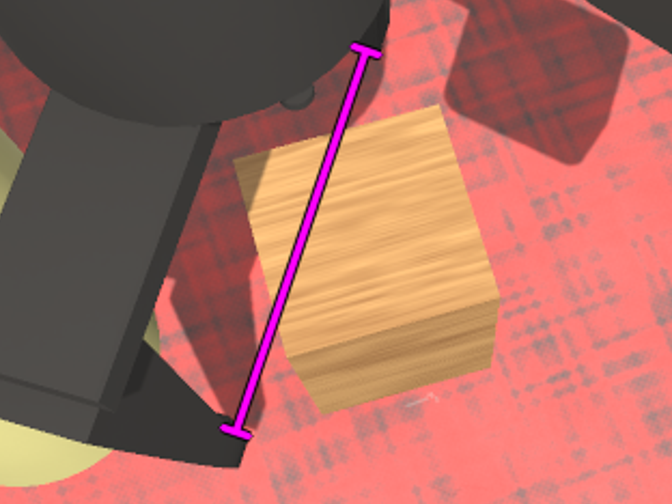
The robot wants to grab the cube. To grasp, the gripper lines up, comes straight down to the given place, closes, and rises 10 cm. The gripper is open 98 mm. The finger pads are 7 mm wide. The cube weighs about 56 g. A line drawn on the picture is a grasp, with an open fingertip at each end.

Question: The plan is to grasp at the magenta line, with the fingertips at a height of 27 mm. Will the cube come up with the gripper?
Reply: No.
